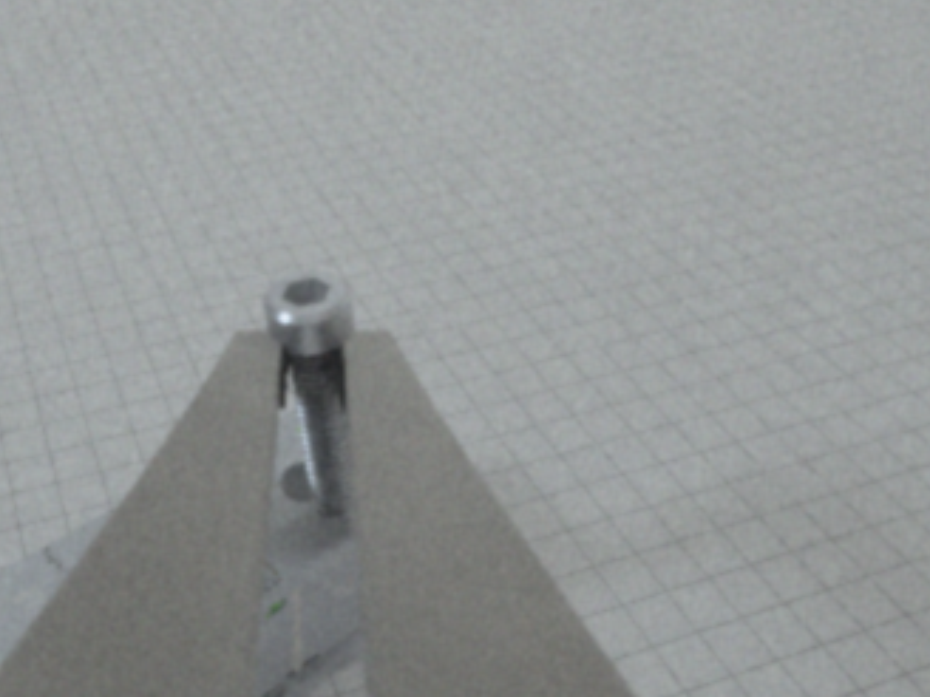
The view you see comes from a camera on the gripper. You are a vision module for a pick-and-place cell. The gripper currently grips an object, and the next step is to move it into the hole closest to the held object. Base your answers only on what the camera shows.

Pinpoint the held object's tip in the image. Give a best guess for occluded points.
(338, 503)
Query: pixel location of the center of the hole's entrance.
(307, 482)
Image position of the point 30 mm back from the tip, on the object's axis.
(313, 341)
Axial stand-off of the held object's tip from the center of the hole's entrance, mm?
2.3 mm
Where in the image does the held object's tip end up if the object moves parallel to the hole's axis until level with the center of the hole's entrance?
(338, 515)
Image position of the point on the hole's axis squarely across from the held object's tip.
(307, 470)
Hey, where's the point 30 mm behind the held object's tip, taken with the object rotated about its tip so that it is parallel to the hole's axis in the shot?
(338, 342)
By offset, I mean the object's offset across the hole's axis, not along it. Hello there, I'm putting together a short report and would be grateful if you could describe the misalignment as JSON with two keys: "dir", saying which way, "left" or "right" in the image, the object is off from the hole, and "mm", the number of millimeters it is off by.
{"dir": "right", "mm": 4.7}
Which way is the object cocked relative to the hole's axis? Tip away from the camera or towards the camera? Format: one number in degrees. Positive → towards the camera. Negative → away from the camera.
1
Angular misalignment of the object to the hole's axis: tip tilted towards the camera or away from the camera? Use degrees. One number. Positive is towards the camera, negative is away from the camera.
1
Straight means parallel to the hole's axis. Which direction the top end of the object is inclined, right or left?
It is inclined to the left.
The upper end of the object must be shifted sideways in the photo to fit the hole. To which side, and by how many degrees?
Right, 7°
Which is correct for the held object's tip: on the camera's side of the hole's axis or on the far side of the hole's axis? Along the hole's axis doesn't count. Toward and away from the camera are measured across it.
camera's side
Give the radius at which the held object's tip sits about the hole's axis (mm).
8.1 mm
